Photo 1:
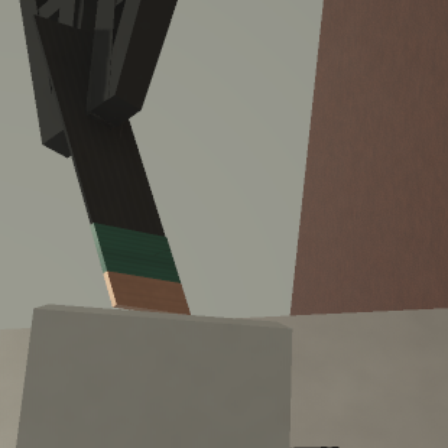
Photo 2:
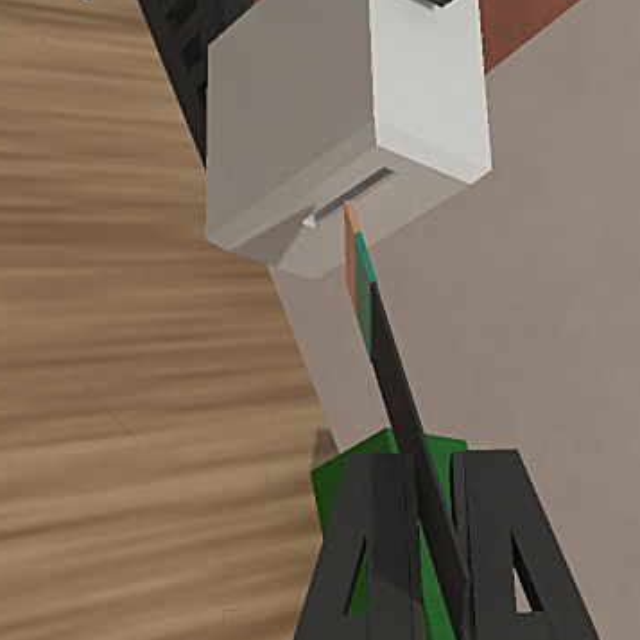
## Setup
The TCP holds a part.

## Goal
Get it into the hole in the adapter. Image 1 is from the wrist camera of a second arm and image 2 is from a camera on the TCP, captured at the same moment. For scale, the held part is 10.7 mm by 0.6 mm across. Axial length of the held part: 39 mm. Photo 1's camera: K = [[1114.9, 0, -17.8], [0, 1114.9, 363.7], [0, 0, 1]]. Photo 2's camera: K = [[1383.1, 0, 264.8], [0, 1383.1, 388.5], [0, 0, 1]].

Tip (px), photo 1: (152, 311)
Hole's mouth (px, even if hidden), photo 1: (129, 326)
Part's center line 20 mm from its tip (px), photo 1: (107, 156)
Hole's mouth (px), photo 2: (348, 198)
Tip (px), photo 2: (348, 242)
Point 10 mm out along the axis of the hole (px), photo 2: (351, 298)
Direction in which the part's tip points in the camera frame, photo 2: [-0.18, -0.77, 0.61]
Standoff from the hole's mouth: 2.9 mm
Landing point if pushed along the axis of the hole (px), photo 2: (347, 215)
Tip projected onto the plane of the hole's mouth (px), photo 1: (150, 335)
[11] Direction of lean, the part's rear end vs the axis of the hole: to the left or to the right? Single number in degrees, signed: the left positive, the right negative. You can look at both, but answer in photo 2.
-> -11
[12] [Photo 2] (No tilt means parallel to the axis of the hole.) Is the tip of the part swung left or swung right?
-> It's swung left.
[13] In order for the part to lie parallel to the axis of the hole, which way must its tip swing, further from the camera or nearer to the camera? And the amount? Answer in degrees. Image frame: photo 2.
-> 15 degrees nearer
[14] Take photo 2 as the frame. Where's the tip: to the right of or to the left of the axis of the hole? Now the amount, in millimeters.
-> 0.1 mm left
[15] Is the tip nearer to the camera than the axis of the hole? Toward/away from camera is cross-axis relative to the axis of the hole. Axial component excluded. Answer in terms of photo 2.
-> No
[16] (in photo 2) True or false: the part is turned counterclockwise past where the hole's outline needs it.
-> True
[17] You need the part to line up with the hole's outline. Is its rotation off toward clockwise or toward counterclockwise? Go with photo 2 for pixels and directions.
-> It's off toward counterclockwise.
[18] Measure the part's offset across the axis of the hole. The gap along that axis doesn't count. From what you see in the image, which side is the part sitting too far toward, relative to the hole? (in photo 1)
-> The right
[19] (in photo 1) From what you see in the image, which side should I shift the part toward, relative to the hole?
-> The left
